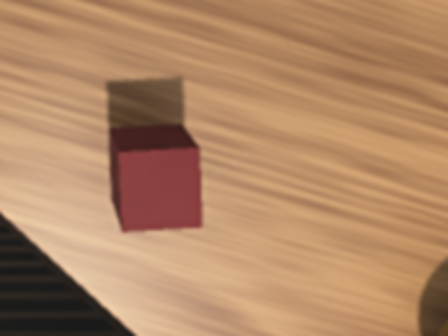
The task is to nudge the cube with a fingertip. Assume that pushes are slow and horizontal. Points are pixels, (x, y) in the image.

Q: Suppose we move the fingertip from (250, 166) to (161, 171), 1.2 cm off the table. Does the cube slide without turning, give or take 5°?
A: Yes.
